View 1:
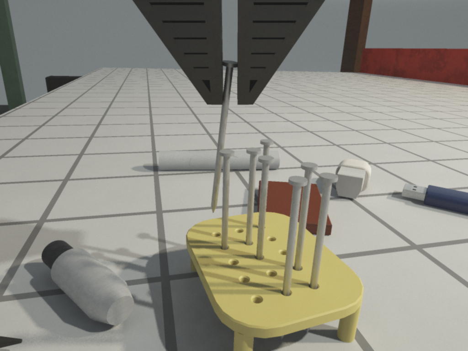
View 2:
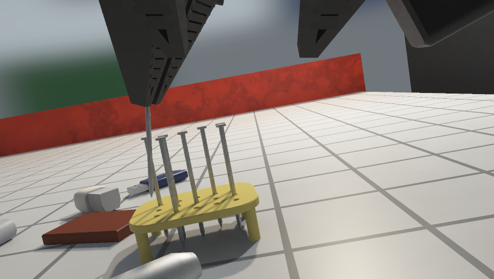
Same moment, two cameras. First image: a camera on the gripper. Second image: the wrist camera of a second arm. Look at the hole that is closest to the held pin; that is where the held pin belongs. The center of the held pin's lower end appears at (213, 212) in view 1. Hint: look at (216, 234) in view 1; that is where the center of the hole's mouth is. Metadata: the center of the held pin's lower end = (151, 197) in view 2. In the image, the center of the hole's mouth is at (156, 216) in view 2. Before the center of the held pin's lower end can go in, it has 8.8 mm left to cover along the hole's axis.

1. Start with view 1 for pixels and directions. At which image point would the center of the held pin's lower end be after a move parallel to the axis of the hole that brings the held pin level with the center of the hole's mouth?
(212, 235)
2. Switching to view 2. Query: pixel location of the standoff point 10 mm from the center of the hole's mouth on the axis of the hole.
(151, 194)
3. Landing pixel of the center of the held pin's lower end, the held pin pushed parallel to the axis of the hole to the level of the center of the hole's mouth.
(155, 217)
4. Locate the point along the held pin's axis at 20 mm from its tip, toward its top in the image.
(149, 150)
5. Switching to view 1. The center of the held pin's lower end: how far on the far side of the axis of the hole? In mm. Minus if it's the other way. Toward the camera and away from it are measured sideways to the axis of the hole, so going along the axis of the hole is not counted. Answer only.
-0.5
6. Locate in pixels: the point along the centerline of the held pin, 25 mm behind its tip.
(220, 146)
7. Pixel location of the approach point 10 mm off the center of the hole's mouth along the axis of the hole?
(216, 209)
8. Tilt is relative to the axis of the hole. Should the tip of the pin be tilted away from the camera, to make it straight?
No
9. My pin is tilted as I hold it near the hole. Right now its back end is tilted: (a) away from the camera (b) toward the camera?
b
